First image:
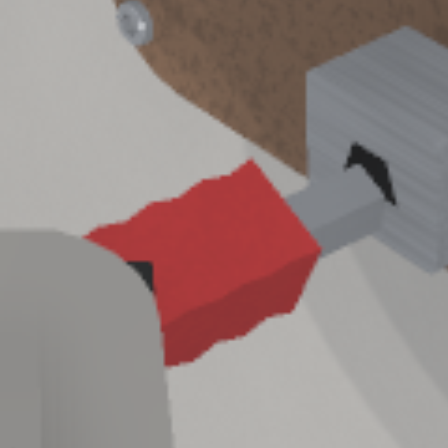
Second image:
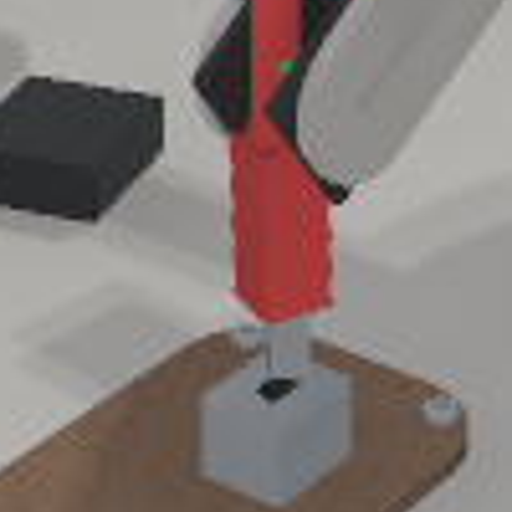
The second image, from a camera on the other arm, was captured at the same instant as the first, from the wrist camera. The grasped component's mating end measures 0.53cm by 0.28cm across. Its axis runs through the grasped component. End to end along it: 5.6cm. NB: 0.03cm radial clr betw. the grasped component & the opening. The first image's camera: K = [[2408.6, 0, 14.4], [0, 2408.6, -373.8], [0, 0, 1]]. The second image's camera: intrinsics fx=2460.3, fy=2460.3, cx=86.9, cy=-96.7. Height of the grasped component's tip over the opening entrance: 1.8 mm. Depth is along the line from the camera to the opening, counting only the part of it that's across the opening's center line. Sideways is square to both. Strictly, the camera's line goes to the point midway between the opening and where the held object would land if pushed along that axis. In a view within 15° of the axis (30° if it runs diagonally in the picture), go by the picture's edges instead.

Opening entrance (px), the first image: x=369, y=170
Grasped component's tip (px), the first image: x=367, y=190
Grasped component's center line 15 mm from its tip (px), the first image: x=208, y=265
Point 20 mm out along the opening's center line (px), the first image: x=163, y=273
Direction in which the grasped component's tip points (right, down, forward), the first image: [0.83, -0.24, 0.50]
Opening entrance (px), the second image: x=276, y=388
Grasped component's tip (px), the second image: x=285, y=368
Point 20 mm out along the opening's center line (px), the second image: x=274, y=233
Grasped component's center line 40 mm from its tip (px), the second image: x=276, y=53
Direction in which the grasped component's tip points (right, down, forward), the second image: [0.05, 0.93, 0.37]
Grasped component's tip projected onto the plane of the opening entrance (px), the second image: x=285, y=382
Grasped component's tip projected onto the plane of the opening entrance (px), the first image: x=385, y=181
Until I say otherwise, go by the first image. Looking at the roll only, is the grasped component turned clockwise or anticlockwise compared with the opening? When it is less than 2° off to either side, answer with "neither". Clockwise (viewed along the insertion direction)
Clockwise
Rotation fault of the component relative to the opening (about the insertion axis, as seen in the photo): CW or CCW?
CW
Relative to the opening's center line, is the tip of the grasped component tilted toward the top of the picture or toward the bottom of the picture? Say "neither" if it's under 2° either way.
neither
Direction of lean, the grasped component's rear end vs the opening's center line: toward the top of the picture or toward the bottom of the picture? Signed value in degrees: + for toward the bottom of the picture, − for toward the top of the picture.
-1
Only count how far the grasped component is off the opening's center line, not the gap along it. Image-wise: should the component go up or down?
Up
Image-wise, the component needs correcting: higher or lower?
Higher
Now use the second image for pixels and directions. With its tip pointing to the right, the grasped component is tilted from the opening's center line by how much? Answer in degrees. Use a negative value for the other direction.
+1
